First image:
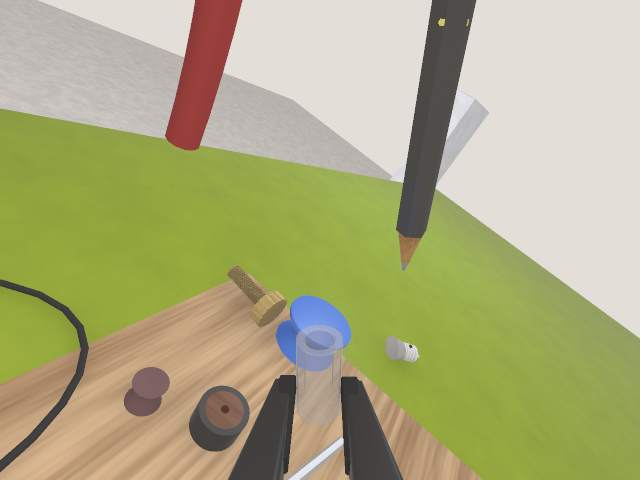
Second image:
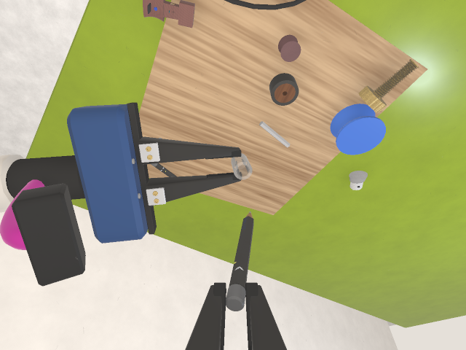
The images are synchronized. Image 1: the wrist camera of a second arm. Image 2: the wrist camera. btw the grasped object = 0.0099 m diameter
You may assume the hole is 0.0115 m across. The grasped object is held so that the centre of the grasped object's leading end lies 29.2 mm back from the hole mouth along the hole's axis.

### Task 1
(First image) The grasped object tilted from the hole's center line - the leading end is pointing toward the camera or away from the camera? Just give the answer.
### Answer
away

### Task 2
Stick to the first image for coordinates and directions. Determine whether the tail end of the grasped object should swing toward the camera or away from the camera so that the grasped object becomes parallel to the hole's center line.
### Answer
away

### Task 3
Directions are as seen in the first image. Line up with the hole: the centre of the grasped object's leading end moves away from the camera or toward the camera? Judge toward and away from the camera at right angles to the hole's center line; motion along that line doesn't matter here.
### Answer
toward
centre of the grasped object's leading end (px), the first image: [403, 270]
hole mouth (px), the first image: [319, 338]
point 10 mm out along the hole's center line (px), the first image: [320, 316]
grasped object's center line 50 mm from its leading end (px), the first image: [429, 130]
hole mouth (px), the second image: [243, 171]
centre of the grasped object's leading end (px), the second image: [250, 212]
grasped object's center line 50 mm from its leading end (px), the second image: [244, 243]
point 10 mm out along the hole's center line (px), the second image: [244, 174]
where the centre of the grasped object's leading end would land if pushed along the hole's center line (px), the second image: [246, 198]
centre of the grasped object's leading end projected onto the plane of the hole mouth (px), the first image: [395, 336]
